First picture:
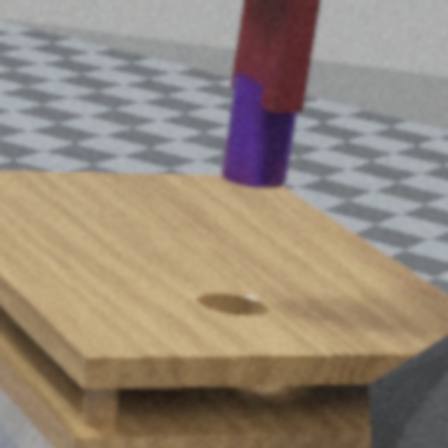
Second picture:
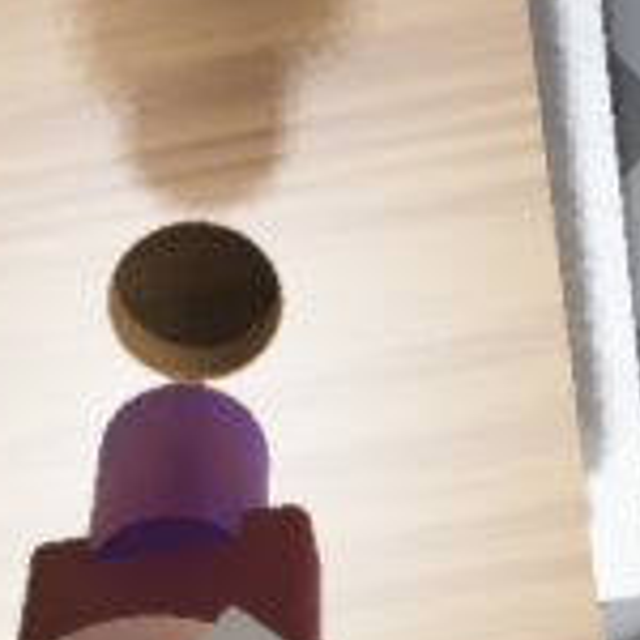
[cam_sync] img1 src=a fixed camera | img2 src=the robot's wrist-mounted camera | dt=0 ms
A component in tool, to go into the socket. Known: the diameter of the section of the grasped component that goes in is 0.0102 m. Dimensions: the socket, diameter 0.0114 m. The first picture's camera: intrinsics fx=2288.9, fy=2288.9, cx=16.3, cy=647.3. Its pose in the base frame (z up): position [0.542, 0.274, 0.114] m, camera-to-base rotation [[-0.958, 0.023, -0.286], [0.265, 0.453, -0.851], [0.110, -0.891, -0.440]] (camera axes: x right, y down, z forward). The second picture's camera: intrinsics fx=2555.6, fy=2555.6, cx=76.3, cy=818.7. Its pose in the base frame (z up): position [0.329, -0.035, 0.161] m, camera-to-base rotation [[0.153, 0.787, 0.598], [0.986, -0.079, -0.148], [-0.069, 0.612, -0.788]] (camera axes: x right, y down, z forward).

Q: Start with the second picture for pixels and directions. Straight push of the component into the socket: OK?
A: Yes. It's lined up and straight, so guide it straight in.
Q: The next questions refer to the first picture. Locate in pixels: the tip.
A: [253, 180]
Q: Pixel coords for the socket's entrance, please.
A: [233, 303]
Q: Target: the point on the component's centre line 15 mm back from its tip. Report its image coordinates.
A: [268, 82]
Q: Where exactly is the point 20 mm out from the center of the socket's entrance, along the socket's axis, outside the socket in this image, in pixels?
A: [253, 179]
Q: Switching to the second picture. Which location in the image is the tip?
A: [184, 454]
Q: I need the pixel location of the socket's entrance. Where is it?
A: [195, 303]
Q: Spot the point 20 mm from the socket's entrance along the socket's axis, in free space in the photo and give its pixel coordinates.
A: [184, 455]
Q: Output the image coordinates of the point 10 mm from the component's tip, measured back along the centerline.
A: [177, 542]
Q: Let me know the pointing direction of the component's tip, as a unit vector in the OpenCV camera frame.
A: [0.07, -0.61, 0.79]
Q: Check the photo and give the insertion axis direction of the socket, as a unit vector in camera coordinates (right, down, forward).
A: [0.07, -0.61, 0.79]
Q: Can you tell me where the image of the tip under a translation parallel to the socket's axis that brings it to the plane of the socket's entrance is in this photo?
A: [195, 303]
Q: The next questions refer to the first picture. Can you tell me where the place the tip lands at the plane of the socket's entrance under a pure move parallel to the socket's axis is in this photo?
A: [233, 303]
